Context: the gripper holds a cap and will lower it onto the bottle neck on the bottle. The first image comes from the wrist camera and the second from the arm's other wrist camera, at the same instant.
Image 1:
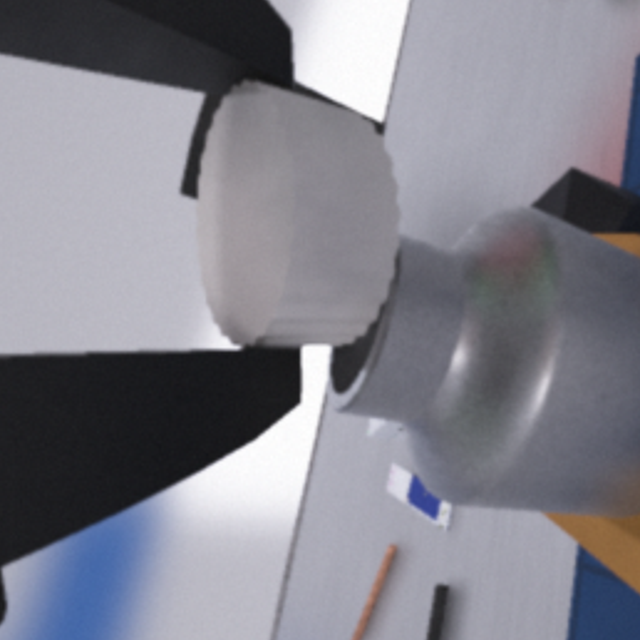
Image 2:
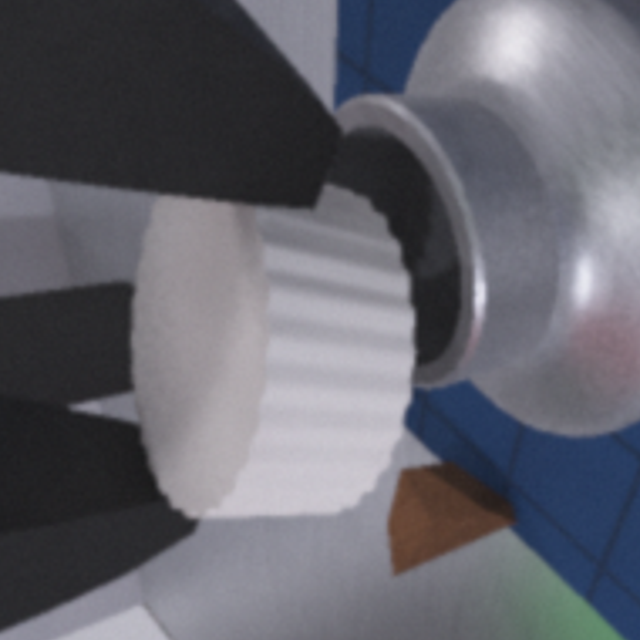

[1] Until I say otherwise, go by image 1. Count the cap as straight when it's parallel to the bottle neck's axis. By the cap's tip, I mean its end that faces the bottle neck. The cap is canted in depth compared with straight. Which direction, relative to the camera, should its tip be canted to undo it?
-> Toward the camera
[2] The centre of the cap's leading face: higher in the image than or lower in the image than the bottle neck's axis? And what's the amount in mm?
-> 12 mm higher
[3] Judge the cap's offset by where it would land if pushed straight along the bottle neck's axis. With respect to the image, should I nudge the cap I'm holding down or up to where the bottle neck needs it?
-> down
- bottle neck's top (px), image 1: (357, 318)
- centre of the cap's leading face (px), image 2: (325, 355)
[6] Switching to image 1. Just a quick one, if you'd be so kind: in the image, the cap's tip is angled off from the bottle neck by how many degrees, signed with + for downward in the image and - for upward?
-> -12°
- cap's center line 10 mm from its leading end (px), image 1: (267, 221)
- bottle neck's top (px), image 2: (387, 253)
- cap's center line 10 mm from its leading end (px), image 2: (231, 343)
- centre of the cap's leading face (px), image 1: (336, 230)
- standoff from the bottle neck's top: 6 mm
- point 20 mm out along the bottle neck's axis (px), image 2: (193, 282)
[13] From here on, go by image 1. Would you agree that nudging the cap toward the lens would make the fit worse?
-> No
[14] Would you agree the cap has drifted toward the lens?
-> No
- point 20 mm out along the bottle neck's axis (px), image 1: (210, 279)
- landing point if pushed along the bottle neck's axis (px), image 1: (375, 244)
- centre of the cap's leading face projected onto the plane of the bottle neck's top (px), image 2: (373, 343)
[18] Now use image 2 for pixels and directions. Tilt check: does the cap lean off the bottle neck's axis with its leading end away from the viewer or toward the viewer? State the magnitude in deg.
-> 1° away
